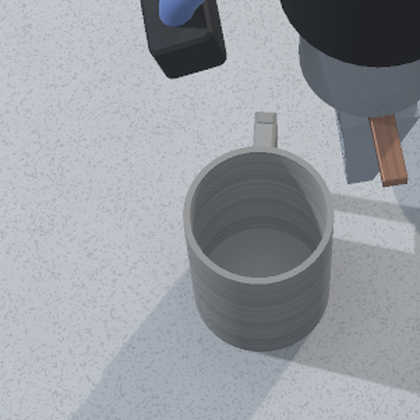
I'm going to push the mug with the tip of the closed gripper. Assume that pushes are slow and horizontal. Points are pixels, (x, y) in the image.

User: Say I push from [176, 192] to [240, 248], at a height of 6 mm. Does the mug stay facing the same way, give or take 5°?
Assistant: Yes.
